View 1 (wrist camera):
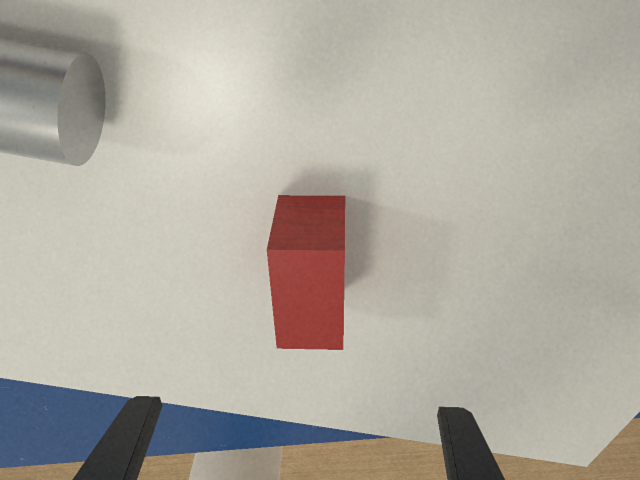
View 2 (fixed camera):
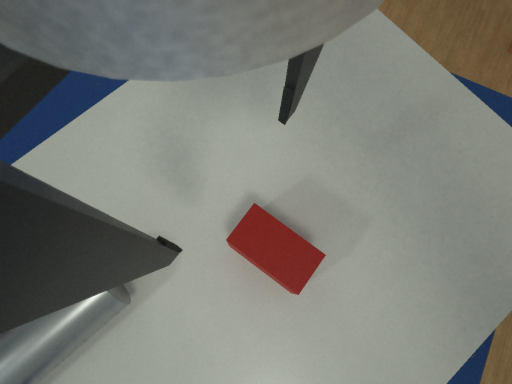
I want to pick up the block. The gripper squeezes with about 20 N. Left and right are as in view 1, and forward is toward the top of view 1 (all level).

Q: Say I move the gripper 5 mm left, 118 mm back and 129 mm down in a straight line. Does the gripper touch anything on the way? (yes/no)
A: yes
